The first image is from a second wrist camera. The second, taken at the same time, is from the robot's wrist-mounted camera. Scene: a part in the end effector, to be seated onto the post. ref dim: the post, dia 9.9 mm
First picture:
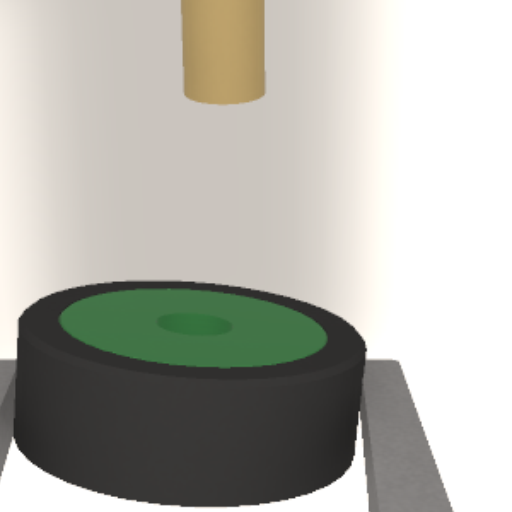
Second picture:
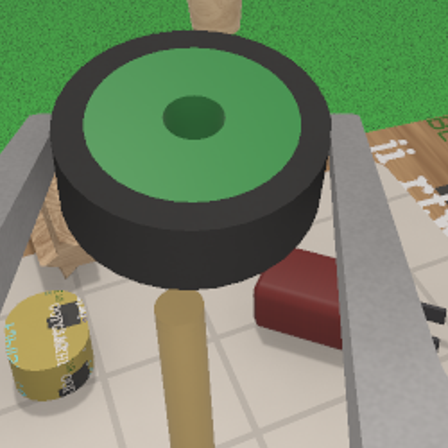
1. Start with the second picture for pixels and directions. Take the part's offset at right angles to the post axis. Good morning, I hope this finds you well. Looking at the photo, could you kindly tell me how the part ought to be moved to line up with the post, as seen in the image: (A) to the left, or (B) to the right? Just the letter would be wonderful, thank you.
A

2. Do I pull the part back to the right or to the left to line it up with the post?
left

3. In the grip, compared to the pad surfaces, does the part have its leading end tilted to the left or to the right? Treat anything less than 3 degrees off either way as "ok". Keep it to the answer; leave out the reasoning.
left

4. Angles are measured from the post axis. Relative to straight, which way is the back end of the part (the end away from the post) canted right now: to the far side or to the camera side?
Camera side

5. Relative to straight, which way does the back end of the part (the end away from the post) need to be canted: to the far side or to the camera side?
Far side

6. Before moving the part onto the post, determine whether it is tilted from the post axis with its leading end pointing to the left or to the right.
left

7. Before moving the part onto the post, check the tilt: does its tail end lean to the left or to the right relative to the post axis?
right
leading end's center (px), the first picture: (194, 324)
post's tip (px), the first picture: (224, 92)
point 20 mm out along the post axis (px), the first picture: (227, 243)
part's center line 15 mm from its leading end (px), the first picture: (186, 429)
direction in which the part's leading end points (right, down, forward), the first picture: [0.09, -0.96, -0.25]
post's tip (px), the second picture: (179, 305)
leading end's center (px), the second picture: (192, 179)
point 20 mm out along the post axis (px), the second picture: (171, 229)
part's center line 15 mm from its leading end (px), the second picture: (194, 120)
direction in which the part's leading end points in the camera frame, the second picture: [-0.09, 0.76, 0.64]
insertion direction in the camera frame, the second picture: [0.00, 0.87, 0.50]
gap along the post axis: 0.0317 m
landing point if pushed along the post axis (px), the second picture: (202, 305)
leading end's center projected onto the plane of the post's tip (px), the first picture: (187, 92)
